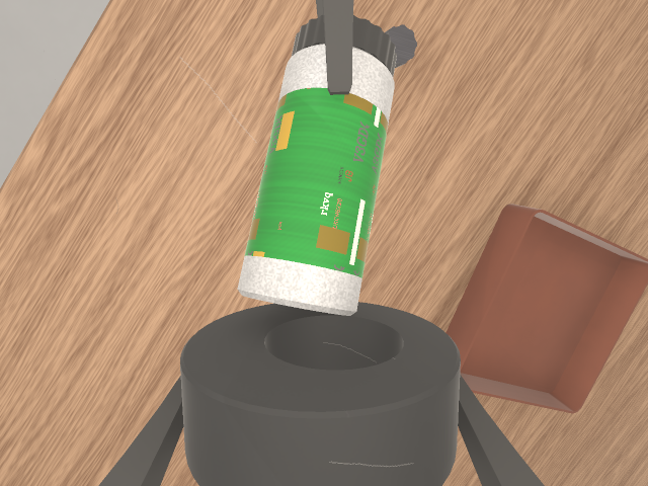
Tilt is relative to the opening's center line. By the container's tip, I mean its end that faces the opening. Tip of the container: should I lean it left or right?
Right.

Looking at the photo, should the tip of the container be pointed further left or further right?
It should be pointed further right.

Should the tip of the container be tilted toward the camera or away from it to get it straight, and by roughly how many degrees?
Away from the camera, 15°

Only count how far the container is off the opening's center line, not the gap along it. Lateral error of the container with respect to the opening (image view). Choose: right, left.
Left

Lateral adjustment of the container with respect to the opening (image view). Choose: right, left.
Right

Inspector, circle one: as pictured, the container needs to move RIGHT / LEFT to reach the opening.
Right

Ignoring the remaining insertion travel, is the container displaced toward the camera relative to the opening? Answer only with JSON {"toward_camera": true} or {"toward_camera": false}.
{"toward_camera": false}
